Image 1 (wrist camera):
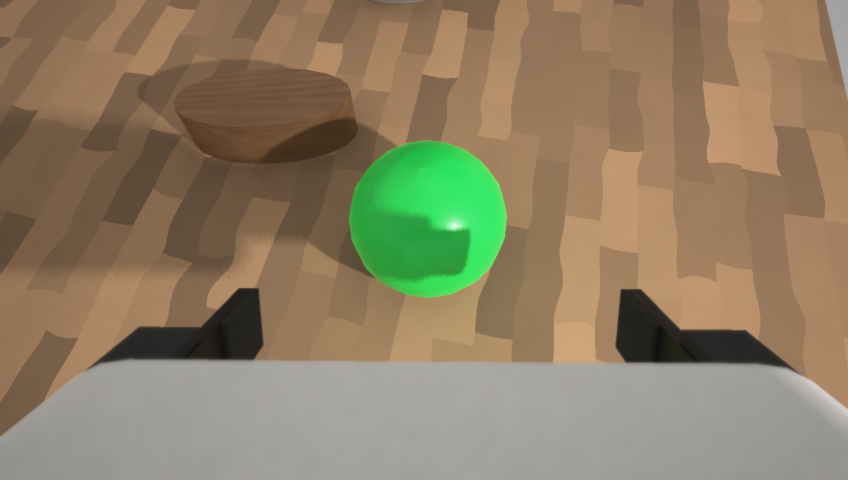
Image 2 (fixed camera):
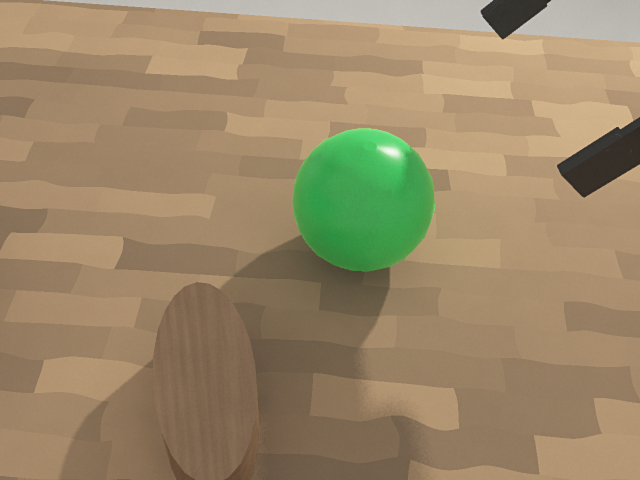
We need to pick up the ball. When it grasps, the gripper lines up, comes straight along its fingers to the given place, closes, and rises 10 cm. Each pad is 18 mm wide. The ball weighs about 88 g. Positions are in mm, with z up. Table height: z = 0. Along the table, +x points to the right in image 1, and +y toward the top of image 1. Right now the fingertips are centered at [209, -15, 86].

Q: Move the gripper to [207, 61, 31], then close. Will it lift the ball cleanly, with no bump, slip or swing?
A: Yes.

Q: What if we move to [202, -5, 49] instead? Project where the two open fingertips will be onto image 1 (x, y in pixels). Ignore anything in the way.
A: [275, 328] and [563, 330]

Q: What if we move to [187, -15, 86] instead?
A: [187, 317] and [541, 318]
